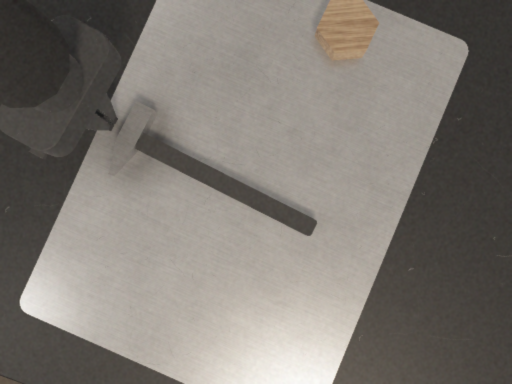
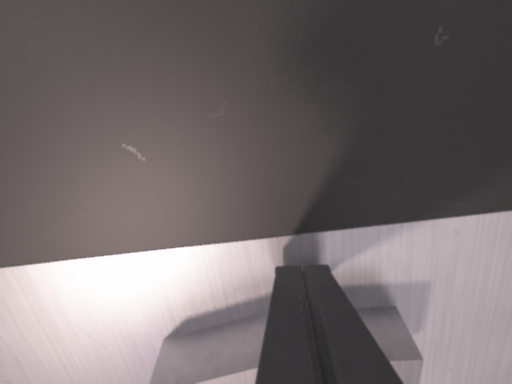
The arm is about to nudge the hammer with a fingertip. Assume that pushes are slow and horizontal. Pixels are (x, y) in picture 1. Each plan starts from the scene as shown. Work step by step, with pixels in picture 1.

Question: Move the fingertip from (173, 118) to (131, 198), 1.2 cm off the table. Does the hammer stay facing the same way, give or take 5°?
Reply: Center of mass: (146, 141)
Looking along the push, its line passes 1.4 cm left of the center of mass.
Pushing on the left turns it clockwise.
Answer: No

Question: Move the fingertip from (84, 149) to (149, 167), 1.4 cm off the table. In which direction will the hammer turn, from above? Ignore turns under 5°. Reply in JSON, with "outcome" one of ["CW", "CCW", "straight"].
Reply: Center of mass: (146, 141)
Looking along the push, its line passes 2.4 cm right of the center of mass.
Pushing on the right turns it counterclockwise.
Answer: {"outcome": "CCW"}
